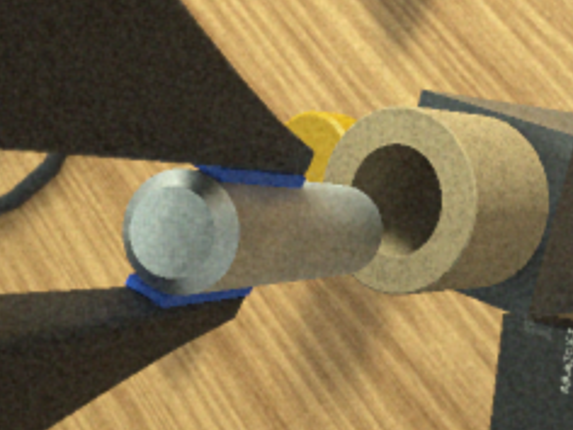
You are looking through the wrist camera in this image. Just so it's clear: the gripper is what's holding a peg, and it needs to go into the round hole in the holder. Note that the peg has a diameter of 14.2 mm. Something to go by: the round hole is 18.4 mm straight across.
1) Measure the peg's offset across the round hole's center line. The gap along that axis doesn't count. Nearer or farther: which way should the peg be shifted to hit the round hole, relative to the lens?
Nearer
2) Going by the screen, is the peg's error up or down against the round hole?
The error is down on the screen.
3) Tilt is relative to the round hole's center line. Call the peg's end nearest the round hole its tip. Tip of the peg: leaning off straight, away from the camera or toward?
Away
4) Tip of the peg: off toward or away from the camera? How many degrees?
Away, 19°
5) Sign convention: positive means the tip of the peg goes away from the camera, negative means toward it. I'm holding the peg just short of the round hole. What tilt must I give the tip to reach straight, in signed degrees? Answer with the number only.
-19
